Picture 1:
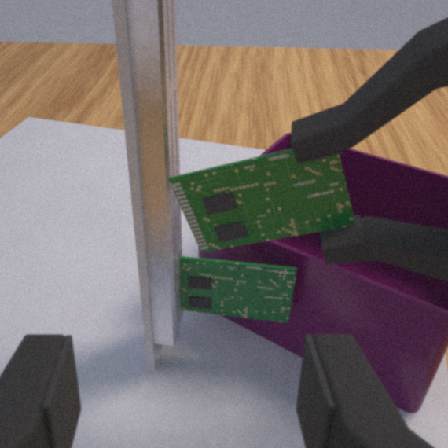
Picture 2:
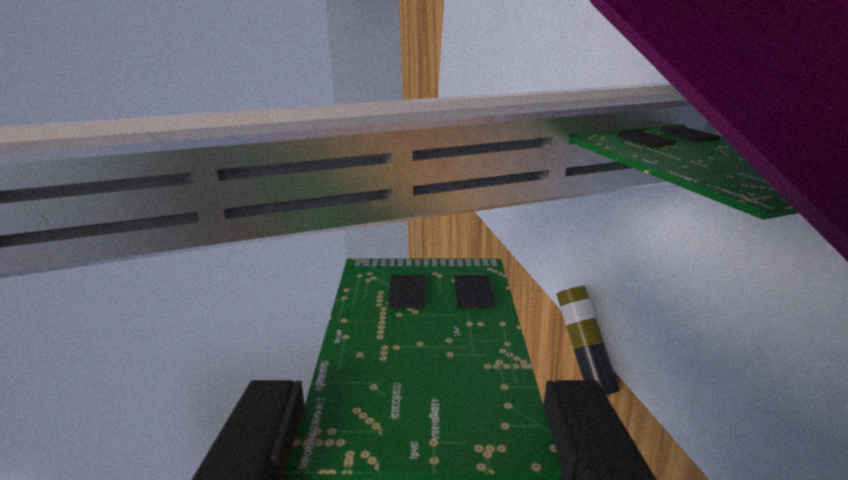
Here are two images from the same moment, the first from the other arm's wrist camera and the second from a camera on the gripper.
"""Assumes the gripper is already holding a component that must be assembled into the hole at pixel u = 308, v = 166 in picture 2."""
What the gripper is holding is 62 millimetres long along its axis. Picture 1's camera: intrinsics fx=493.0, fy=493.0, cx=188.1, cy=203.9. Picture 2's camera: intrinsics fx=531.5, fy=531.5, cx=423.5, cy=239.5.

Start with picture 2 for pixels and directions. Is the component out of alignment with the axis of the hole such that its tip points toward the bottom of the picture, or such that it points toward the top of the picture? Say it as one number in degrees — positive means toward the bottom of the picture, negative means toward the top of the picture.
-1

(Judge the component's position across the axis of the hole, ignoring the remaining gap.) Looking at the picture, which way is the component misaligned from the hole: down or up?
Down

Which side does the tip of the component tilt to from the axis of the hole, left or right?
Right

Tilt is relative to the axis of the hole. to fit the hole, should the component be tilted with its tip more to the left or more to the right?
left

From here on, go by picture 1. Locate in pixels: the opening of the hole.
(176, 133)

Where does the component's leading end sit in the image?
(185, 216)

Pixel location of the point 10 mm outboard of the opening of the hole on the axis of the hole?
(200, 135)

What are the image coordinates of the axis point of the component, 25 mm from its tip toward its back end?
(245, 204)

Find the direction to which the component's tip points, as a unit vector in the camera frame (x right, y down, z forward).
[-0.92, 0.20, 0.34]

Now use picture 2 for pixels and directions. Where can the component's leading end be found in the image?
(424, 261)

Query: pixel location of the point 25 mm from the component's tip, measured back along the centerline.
(424, 319)

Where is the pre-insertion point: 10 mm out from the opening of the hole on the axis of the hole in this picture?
(316, 179)

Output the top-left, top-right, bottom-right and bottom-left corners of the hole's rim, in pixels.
(216, 169), (391, 152), (391, 163), (218, 181)

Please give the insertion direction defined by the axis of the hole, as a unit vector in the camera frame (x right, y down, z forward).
[-0.34, -0.39, 0.85]

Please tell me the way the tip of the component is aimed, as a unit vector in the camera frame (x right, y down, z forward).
[0.00, -0.43, 0.90]

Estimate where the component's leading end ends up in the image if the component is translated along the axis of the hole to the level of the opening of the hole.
(413, 248)

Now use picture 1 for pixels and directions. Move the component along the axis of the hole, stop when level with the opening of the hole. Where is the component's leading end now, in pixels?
(166, 214)
